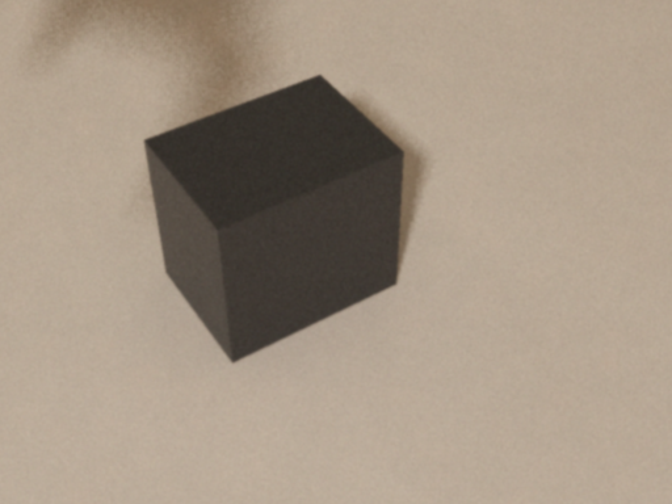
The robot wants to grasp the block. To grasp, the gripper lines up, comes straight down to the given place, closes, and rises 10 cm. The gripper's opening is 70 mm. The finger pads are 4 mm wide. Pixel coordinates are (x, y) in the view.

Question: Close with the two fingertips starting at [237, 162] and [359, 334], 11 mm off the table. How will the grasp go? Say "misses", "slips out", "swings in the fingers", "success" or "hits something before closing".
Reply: success
